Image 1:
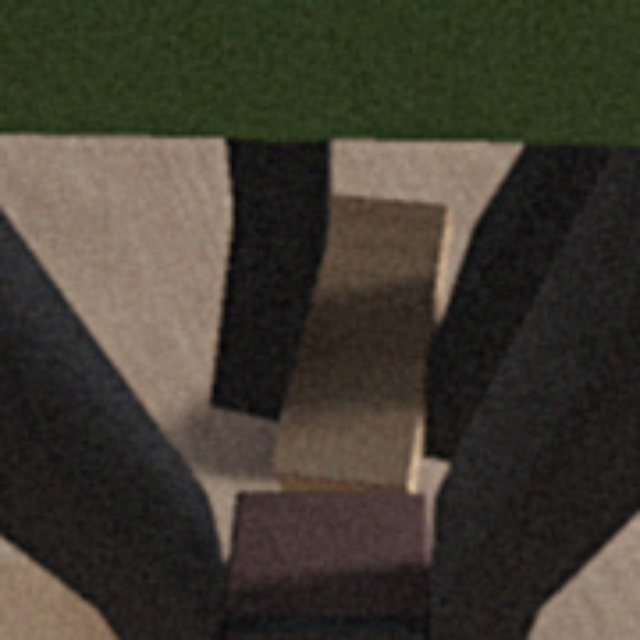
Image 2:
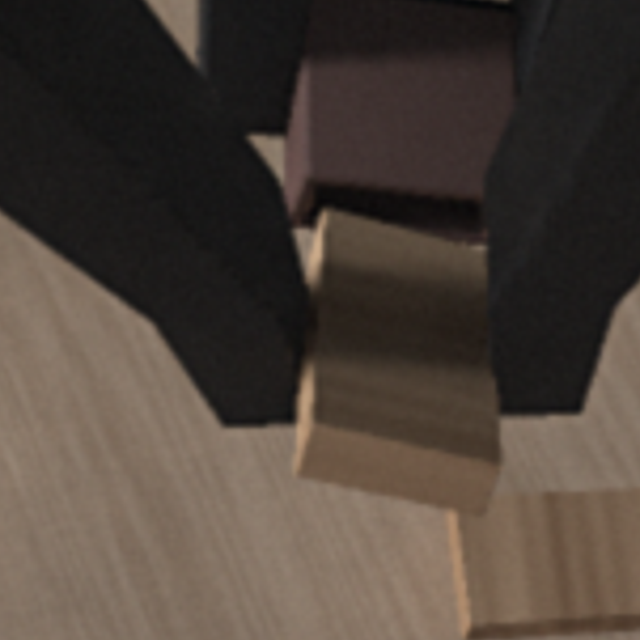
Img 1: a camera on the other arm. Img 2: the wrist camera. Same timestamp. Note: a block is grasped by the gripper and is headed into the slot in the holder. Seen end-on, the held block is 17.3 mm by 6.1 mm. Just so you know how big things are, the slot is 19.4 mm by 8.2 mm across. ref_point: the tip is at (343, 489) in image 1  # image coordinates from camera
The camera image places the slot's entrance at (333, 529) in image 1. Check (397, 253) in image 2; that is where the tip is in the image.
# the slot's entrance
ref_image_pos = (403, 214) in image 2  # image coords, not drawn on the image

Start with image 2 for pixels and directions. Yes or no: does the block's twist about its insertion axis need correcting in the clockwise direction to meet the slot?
No

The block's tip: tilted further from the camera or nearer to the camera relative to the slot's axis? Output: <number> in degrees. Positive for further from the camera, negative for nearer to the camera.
34.4

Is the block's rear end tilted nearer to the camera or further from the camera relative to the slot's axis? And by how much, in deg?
34.4° nearer

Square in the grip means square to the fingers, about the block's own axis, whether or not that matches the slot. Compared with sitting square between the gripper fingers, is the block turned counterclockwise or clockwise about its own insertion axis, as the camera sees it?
Clockwise

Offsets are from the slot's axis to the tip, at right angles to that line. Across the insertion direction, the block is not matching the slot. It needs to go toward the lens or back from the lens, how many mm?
Back from the lens, 2 mm.

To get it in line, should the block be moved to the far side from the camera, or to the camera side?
To the far side from the camera, 2 mm.
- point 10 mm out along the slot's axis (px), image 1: (335, 479)
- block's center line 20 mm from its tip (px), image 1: (365, 340)
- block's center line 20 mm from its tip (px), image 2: (398, 359)
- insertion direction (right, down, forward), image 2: [-0.06, -0.95, 0.30]
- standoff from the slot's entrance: 6 mm
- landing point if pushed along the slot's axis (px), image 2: (396, 205)
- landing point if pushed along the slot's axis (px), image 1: (342, 517)

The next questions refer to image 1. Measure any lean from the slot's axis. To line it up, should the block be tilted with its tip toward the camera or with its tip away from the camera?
Tilt it 34.0° with its tip toward the camera.
